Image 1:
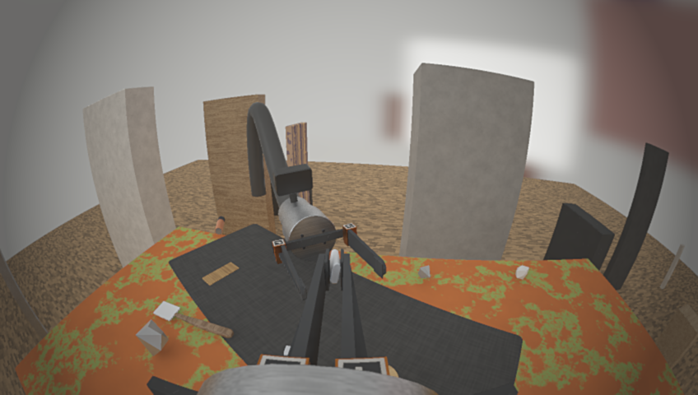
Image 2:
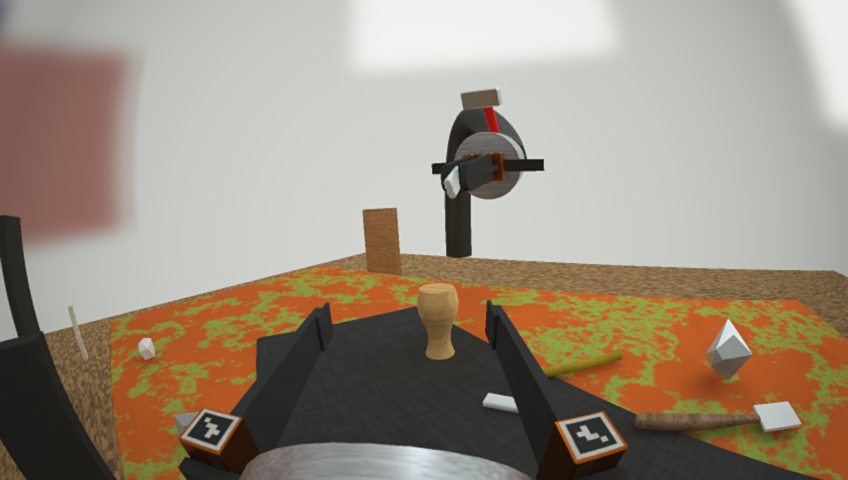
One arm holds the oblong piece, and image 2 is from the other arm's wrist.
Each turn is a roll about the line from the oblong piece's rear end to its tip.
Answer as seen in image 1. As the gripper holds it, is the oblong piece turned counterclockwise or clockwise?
clockwise
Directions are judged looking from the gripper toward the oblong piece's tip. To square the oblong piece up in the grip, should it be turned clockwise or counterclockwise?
counterclockwise
